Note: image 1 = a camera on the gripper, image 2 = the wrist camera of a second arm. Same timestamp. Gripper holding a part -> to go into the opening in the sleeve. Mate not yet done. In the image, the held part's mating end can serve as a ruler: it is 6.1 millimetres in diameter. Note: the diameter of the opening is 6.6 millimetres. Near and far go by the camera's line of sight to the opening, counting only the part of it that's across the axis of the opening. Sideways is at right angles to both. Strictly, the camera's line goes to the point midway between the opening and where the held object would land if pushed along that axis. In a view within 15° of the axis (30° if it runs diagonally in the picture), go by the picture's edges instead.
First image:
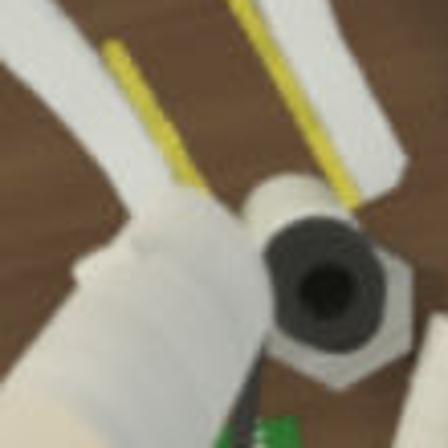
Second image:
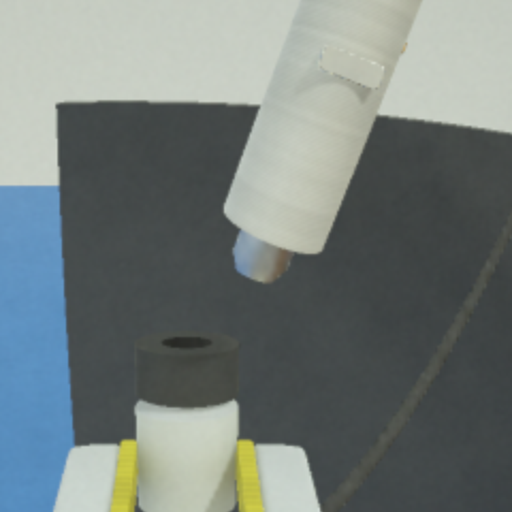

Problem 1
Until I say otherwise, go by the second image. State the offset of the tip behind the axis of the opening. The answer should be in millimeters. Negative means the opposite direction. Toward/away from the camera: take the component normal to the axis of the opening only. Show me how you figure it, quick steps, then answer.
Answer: The second image: tip at (254, 274), opening at (187, 342)
The first image: tip at (219, 248), opening at (327, 291)
Let g be the gap along the axis, d the offset away from the second image's camera, and s the offset to the right in the second image
s ≈ 7.8 mm
In the second image it looks 7.4 mm out along the axis: 0.97 g + 0.23 d - 0.01 s = 7.4
In the first image it looks -8.6 mm out along the axis: 0.4 g + 0.92 d - 0.02 s = -8.6
Solving: g = 11.0 mm, d = -14.0 mm
So: -14.0
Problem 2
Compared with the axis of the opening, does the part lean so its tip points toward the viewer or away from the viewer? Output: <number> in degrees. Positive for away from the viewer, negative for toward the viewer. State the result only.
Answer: 7
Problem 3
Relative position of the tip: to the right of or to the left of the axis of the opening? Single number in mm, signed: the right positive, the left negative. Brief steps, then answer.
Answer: Tip at (254, 274), opening at (187, 342)
Gap along the axis ≈ 11.0 mm
Pushed straight in, it lands at (252, 372)
Its miss has a component of 65.3 px to the right
Scale that way ≈ 8.42 px/mm
Offset = 65.3 / 8.42 = 7.8 mm
So: 7.8
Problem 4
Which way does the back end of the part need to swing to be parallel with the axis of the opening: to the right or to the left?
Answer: left
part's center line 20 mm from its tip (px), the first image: (170, 327)
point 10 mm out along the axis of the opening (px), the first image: (345, 326)
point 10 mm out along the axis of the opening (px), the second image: (187, 265)
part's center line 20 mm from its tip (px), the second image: (320, 101)
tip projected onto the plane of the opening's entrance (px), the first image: (205, 214)
